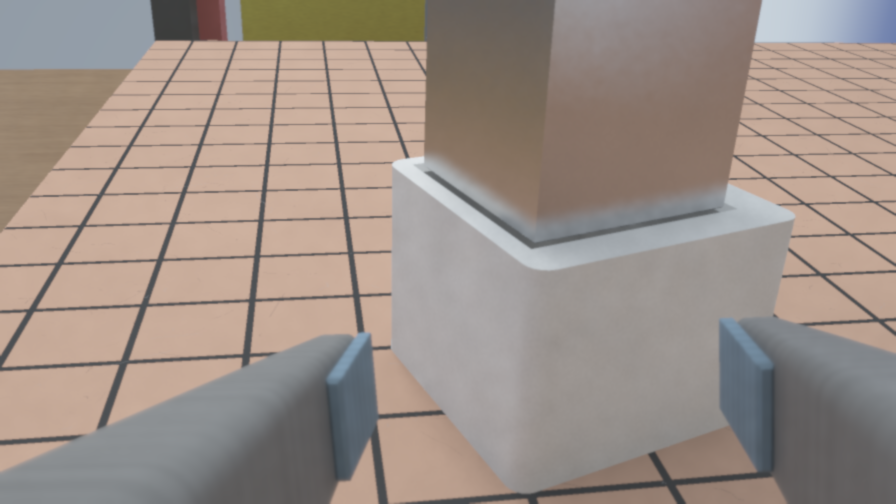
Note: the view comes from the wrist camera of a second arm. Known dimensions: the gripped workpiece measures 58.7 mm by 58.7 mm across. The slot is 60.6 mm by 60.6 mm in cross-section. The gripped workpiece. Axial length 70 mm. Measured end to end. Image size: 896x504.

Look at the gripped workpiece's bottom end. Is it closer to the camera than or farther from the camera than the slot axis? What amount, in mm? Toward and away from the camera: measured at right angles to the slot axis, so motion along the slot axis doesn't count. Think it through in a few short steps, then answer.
Bottom at (566, 186), slot at (566, 185)
Gap along the axis ≈ 0.8 mm
Pushed straight in, it lands at (566, 189)
Its miss has a component of 3.6 px closer to the camera
Scale that way ≈ 1.23 px/mm
Offset = 3.6 / 1.23 = 2.9 mm
Answer: closer, 2.9 mm
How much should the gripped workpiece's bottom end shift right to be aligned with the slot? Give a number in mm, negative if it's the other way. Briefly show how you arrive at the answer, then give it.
Bottom at (566, 186), slot at (566, 185)
Gap along the axis ≈ 0.8 mm
Pushed straight in, it lands at (566, 189)
Its miss has a component of 0.1 px left
Scale that way ≈ 3.64 px/mm
Offset = 0.1 / 3.64 = 0.0 mm
Answer: 0.0
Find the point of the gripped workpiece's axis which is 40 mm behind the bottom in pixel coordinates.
(581, 38)
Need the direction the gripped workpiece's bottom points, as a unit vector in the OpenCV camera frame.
[-0.03, 0.91, 0.42]
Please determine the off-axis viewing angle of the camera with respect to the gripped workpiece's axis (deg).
70°
